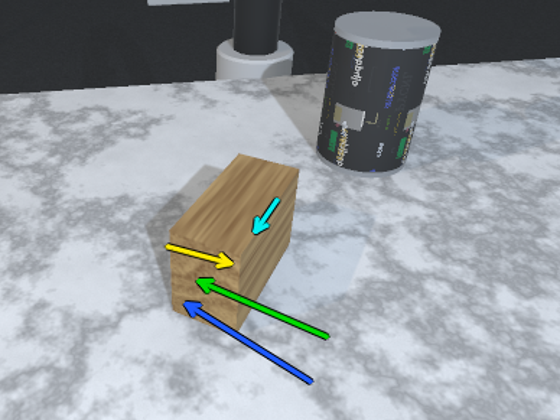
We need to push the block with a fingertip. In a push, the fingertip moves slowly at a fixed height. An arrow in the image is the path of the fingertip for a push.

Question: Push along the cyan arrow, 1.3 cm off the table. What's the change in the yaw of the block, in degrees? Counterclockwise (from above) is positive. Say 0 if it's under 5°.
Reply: 0
